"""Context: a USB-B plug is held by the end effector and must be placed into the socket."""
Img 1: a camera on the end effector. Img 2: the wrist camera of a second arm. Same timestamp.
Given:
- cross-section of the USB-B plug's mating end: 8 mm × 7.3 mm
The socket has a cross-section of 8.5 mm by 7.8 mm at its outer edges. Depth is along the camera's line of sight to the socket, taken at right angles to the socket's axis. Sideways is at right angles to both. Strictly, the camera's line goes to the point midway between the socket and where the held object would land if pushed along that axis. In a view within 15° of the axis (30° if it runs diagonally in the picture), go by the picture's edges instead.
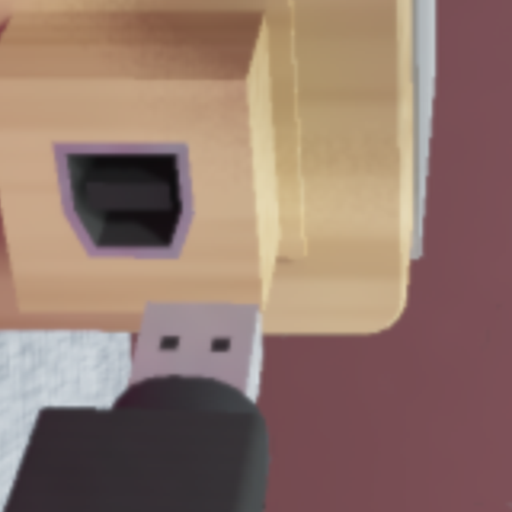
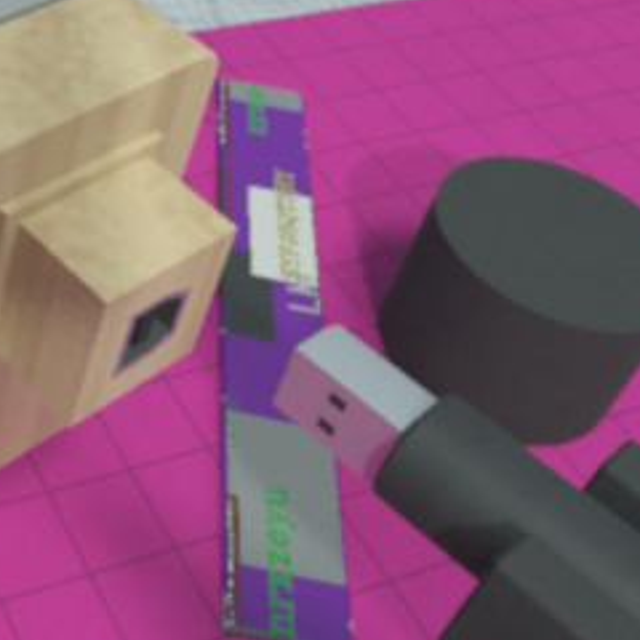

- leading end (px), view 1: (206, 345)
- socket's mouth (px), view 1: (127, 201)
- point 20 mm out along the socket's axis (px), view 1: (80, 334)
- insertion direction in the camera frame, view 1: [0.05, -0.67, 0.74]
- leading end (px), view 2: (306, 358)
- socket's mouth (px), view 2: (152, 328)
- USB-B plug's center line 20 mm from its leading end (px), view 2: (488, 503)
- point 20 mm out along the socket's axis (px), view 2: (300, 463)
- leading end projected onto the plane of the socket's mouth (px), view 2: (195, 264)
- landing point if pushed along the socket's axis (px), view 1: (230, 248)

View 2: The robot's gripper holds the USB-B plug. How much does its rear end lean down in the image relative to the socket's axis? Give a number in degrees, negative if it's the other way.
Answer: -2

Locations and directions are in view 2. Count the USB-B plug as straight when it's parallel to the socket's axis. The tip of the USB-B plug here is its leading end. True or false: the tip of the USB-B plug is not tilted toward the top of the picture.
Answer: True

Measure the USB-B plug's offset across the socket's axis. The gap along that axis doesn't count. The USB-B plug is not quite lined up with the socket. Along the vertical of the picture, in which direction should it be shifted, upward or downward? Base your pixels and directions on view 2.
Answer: Downward

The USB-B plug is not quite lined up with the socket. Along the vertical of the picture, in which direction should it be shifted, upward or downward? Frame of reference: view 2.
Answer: Downward
